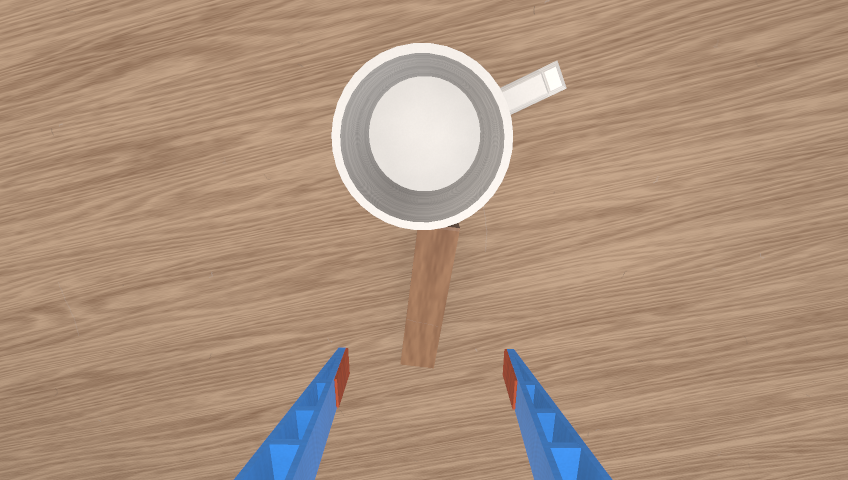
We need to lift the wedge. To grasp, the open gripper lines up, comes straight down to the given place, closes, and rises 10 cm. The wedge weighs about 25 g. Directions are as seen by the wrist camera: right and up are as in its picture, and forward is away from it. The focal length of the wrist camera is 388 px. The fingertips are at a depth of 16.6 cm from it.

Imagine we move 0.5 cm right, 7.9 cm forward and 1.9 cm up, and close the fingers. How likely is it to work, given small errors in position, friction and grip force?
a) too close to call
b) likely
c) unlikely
a

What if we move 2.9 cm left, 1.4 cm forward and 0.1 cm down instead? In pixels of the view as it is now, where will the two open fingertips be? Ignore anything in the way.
(291, 353) and (433, 354)

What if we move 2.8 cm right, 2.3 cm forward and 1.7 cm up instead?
(414, 310) and (550, 311)

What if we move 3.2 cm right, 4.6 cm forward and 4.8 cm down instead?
(423, 423) and (544, 424)

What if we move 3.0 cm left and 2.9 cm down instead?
(278, 427) and (432, 429)

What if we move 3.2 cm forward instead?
(361, 340) and (490, 342)

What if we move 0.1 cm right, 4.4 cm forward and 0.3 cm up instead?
(365, 329) and (487, 330)

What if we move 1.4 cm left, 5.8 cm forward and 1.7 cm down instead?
(344, 358) and (458, 359)
